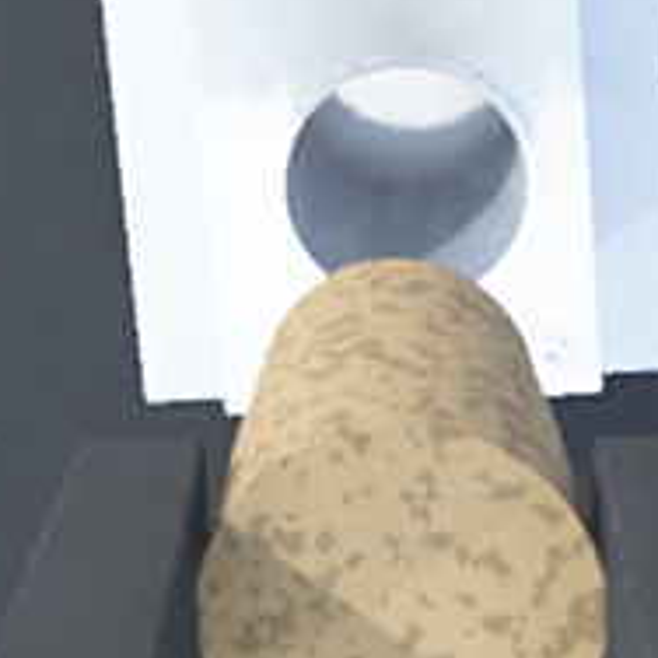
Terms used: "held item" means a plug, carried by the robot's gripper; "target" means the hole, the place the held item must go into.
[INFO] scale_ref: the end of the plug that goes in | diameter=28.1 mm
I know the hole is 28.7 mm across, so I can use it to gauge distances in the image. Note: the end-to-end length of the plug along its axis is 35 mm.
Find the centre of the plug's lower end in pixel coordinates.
[397, 389]

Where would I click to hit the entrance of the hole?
[405, 188]

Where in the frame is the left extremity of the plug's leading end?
[259, 391]

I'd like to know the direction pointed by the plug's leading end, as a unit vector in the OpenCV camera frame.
[0.03, -0.17, 0.99]

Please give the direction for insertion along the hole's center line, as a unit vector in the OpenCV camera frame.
[0.03, -0.17, 0.99]

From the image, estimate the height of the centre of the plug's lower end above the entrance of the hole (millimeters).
39.6 mm

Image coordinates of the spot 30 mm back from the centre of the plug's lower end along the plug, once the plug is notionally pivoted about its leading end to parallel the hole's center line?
[400, 576]

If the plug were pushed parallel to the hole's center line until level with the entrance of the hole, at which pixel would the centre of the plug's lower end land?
[395, 230]

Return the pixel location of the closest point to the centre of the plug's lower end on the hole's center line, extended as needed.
[410, 337]

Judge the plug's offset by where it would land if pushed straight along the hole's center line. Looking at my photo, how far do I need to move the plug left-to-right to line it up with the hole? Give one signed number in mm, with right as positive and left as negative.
+1.3 mm

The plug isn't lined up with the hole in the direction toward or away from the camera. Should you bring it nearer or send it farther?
Nearer

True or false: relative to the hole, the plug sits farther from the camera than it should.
True

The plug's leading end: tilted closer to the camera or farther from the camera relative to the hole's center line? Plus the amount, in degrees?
0°
